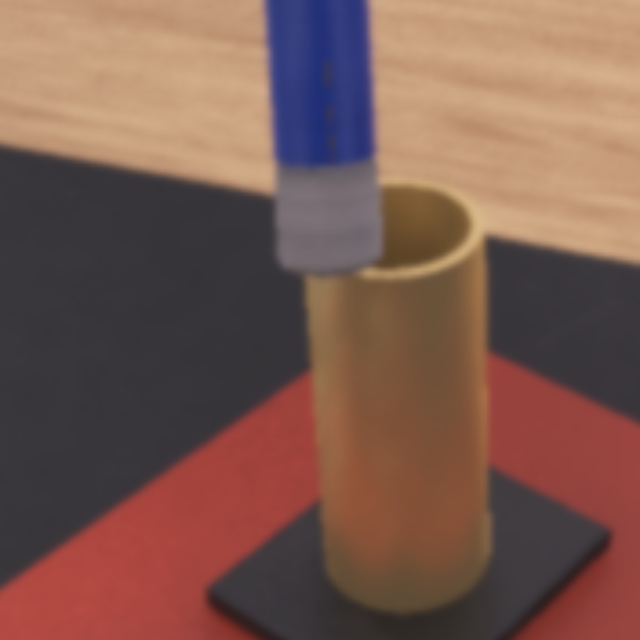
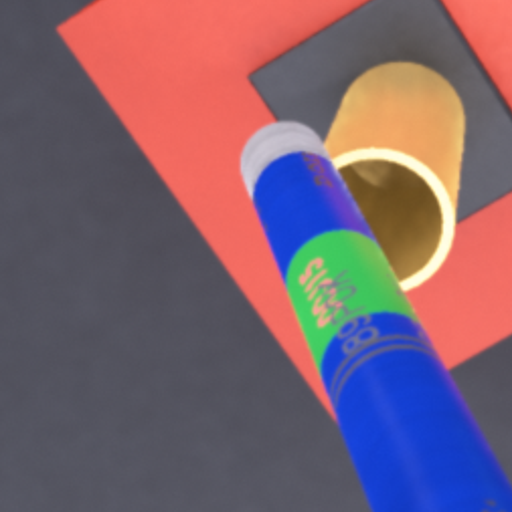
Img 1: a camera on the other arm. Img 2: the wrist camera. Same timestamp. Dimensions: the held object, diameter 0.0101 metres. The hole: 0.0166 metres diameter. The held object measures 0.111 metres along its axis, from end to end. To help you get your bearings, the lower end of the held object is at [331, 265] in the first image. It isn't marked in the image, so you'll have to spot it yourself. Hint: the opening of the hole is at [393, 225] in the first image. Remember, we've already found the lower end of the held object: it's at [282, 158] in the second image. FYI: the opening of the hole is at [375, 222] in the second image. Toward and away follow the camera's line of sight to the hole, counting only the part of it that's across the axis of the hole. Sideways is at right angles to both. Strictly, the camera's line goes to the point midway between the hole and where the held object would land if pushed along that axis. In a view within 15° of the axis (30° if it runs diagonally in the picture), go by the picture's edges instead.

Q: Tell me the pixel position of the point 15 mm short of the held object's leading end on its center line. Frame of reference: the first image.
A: [323, 116]
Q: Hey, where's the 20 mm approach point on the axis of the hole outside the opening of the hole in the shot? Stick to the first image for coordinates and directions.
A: [386, 58]
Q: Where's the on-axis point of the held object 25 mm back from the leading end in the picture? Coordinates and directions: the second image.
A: [321, 243]
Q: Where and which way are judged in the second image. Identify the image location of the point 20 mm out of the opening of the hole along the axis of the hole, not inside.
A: [360, 283]
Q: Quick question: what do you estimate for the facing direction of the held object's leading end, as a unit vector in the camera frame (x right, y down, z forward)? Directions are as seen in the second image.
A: [-0.30, -0.32, 0.90]
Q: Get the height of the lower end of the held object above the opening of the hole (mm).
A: 4.0 mm
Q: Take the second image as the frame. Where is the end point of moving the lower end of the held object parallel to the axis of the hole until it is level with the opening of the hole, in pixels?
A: [287, 149]
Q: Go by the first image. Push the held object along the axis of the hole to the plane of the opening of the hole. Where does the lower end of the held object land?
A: [333, 298]
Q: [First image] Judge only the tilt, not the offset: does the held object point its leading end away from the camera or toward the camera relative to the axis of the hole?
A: toward
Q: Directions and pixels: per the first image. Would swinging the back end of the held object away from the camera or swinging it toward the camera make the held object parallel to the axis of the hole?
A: toward
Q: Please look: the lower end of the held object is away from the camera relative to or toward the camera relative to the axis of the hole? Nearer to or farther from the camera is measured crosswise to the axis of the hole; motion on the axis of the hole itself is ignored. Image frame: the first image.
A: toward
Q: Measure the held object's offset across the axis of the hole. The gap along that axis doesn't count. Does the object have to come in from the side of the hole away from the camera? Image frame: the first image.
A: No
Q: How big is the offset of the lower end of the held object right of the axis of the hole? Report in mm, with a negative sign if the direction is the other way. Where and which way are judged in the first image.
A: -6.5
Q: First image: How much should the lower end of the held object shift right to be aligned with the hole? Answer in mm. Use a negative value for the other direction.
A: 6.5
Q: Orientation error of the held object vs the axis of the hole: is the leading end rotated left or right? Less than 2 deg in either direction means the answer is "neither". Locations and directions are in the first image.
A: neither
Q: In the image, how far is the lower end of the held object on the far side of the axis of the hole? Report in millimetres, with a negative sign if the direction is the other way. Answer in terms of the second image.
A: -5.1
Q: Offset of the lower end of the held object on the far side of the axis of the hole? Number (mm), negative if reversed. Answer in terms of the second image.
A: -5.1
